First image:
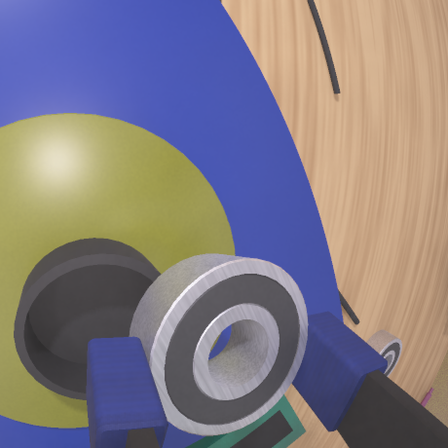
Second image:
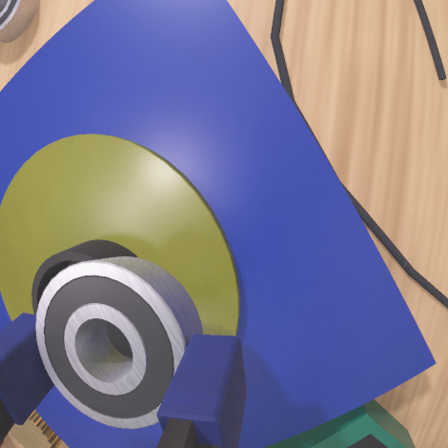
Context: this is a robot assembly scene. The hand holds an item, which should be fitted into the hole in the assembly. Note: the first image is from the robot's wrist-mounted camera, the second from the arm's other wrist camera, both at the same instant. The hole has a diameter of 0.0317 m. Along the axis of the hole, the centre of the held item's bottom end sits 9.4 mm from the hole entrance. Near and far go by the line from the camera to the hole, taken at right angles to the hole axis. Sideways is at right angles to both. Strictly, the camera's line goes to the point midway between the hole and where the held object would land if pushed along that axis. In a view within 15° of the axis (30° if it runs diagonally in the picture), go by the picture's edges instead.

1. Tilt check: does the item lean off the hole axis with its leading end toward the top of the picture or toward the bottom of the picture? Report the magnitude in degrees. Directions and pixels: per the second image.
7° down
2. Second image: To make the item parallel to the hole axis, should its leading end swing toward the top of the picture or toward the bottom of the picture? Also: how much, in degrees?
7° up
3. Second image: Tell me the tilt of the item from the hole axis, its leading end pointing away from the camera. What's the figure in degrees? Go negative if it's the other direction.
9
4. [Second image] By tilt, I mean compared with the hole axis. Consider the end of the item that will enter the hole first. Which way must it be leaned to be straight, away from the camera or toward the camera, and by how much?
Toward the camera, 9°
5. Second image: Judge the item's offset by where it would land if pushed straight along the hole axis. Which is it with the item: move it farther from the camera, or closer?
Move it farther from the camera, 18 mm.
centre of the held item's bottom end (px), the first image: (205, 333)
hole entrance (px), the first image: (99, 335)
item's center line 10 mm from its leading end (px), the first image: (231, 349)
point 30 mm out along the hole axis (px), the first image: (124, 439)
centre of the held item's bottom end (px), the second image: (131, 332)
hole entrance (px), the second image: (83, 321)
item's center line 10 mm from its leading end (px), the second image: (109, 347)
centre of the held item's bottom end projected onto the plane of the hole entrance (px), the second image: (147, 313)
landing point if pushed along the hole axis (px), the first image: (189, 313)
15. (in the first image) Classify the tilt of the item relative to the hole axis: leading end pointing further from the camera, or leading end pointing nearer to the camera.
further
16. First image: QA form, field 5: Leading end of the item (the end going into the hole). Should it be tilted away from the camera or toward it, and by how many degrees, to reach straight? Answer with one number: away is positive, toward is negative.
-9°
